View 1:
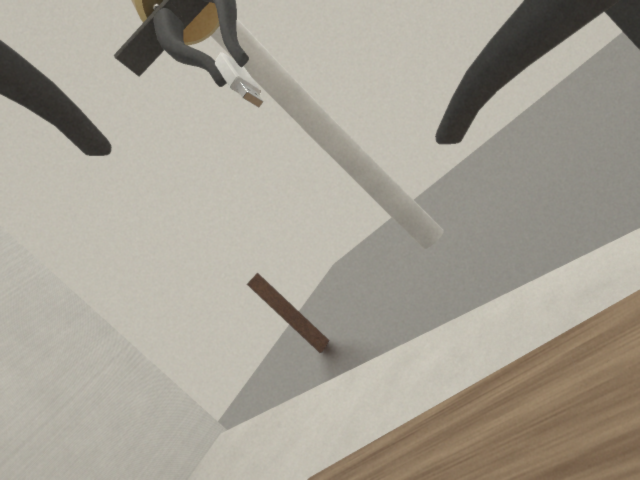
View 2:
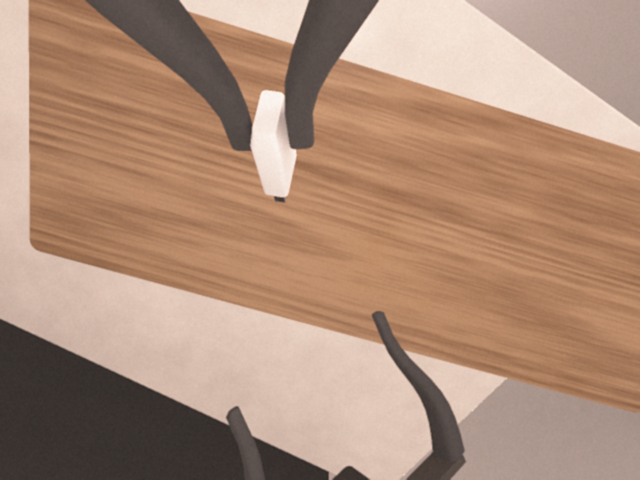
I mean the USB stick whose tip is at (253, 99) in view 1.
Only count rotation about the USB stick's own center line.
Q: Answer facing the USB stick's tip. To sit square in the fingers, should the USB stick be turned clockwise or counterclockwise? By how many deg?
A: clockwise, 12 degrees

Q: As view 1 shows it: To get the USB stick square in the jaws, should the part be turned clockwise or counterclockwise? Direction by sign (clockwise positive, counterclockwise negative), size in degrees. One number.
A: 12

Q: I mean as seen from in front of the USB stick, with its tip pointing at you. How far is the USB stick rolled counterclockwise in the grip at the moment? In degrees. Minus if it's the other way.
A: 12

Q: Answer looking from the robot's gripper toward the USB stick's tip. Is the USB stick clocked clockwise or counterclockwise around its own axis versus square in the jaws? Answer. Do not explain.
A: clockwise
